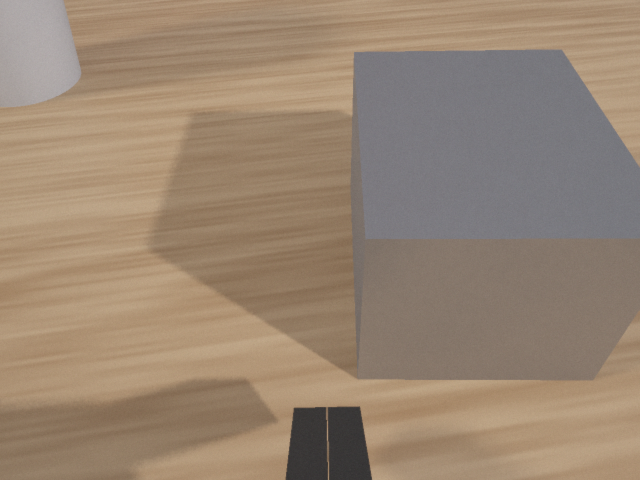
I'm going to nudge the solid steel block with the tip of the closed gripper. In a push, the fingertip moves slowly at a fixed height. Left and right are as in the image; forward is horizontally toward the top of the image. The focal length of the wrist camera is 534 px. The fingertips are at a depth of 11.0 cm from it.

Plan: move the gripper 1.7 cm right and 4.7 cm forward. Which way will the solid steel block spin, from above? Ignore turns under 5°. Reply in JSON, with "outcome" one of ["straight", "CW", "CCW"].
{"outcome": "CW"}
